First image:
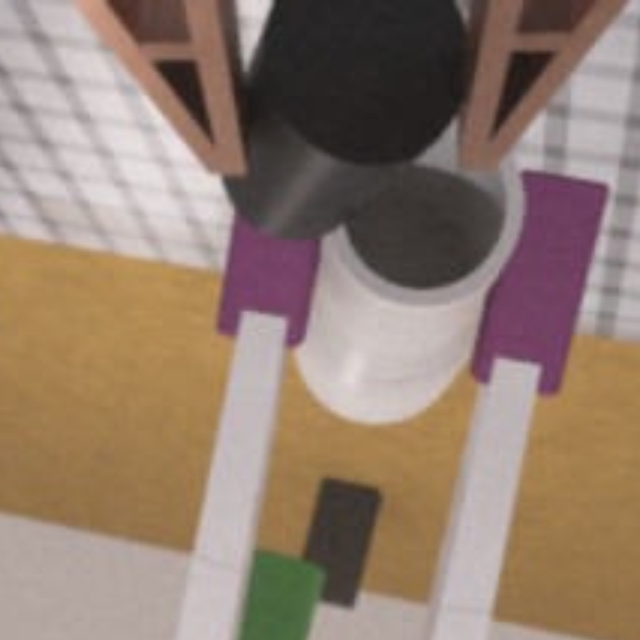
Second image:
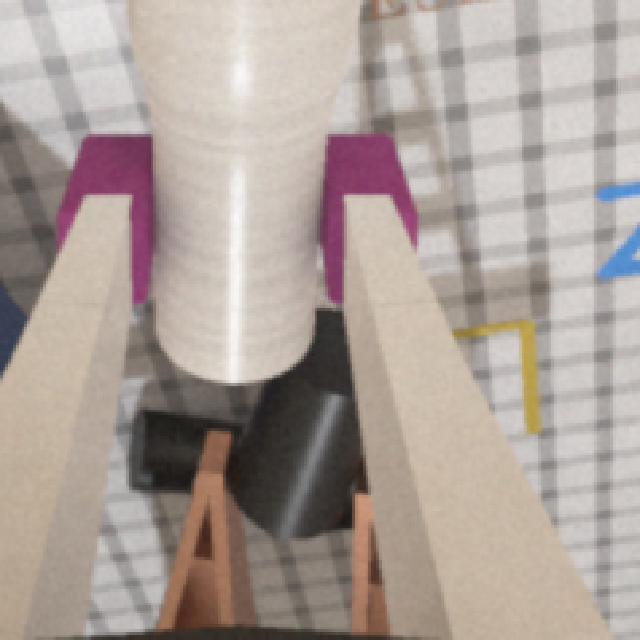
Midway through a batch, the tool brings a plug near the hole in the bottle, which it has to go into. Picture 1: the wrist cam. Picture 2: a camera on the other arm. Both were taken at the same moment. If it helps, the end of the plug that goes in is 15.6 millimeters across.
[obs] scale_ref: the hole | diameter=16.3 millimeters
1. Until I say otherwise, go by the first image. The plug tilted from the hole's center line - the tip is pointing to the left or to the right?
Left
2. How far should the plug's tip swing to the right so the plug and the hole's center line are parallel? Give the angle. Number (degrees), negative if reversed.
11.7
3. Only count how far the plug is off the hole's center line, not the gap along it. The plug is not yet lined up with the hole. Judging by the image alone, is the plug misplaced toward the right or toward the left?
Toward the left
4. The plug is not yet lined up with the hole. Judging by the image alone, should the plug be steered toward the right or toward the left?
Toward the right
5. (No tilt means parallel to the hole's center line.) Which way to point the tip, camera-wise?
Away from the camera.
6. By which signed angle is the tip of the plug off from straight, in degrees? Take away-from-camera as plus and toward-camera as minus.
-2.2°
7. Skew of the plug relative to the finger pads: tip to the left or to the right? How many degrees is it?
14.4° left
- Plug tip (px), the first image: x=294, y=163
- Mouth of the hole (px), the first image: x=424, y=205
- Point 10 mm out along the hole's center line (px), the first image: x=435, y=174
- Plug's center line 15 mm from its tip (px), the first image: x=331, y=109
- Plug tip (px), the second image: x=338, y=350
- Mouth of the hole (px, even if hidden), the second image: x=234, y=323
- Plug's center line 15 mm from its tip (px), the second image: x=308, y=428
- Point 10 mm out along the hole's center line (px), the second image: x=233, y=381
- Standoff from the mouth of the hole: 4.6 mm
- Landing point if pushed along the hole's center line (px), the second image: x=340, y=323
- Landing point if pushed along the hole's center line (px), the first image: x=293, y=177
